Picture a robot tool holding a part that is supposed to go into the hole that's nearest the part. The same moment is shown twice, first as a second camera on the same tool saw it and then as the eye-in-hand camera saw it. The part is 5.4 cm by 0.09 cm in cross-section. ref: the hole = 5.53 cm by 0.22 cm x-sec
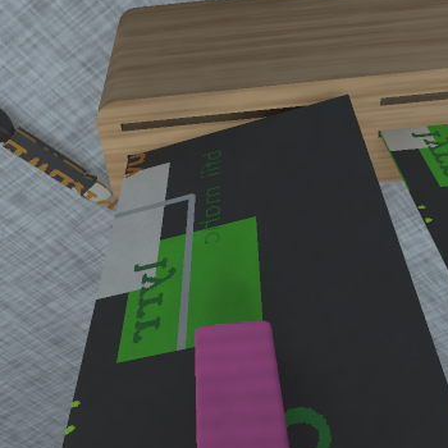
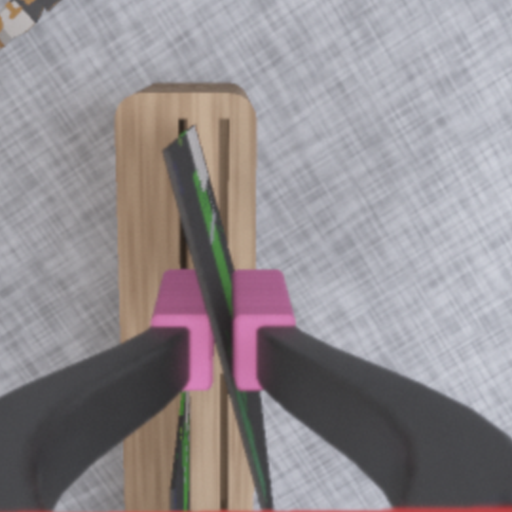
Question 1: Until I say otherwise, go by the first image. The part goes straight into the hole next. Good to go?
Not yet. Swing the part's back end 4 deg to the right, pivoting on its leading end. Turn it 15 deg clockwise, as seen from its back end. Then slide it straight in.
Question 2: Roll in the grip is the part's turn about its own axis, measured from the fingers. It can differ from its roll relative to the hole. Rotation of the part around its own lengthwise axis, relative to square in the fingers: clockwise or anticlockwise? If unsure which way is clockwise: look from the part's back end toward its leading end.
anticlockwise
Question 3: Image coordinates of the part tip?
[234, 127]
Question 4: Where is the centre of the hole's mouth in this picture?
[235, 116]
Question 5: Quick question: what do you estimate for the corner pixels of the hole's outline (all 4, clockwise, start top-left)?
[121, 123], [349, 101], [349, 109], [122, 131]
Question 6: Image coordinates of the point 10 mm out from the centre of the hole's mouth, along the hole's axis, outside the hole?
[238, 140]
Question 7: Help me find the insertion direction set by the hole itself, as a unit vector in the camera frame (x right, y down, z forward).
[-0.03, -0.52, 0.86]
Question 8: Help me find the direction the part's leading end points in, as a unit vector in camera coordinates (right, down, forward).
[0.03, -0.52, 0.85]
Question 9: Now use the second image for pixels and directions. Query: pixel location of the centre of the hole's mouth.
[224, 235]
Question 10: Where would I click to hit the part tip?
[224, 238]
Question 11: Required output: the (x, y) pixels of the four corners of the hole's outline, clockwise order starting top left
[219, 119], [229, 119], [228, 344], [219, 344]
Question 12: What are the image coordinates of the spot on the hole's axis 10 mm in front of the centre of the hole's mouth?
[224, 245]
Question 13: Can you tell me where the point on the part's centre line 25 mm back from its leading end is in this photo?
[223, 259]
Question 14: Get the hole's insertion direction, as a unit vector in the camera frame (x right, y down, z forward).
[-0.03, -0.20, 0.98]
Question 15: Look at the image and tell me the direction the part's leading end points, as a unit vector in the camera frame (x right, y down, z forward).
[-0.02, -0.14, 0.99]
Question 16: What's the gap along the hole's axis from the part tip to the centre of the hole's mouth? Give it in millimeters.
5 mm
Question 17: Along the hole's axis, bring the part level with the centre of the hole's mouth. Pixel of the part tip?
[224, 233]
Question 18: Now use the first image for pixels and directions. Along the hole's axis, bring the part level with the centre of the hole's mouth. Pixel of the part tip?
[233, 116]
